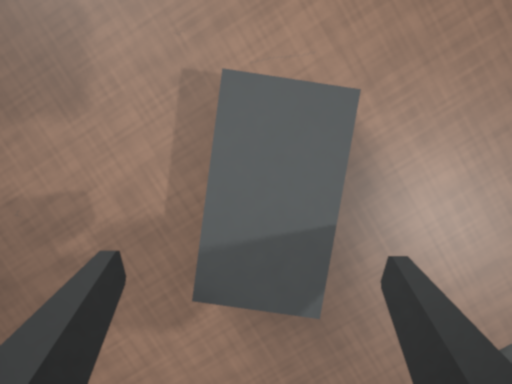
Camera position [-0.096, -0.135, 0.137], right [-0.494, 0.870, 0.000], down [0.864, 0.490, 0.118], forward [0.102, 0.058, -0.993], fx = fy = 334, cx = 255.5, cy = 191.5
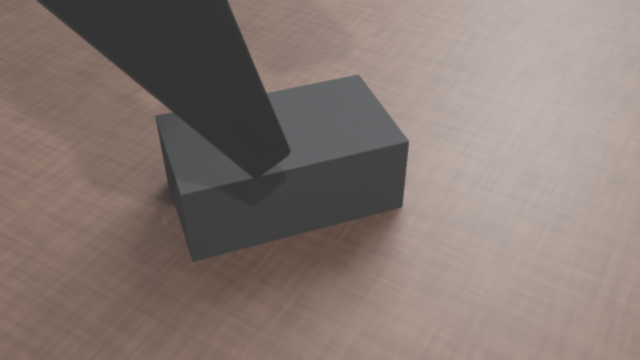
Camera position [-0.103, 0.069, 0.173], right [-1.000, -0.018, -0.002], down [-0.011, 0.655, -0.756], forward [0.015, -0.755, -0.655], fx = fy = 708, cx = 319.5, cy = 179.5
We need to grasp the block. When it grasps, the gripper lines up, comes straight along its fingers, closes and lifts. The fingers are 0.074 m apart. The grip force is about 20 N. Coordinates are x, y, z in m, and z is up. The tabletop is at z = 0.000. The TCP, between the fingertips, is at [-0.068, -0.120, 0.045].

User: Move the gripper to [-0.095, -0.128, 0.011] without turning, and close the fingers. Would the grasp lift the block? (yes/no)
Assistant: yes

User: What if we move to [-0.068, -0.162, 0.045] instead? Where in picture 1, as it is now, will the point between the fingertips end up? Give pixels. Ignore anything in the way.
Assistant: [120, 193]

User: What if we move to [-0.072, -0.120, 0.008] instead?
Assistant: [259, 224]

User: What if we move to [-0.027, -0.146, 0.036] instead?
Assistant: [119, 324]

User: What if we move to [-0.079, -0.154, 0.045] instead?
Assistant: [166, 172]
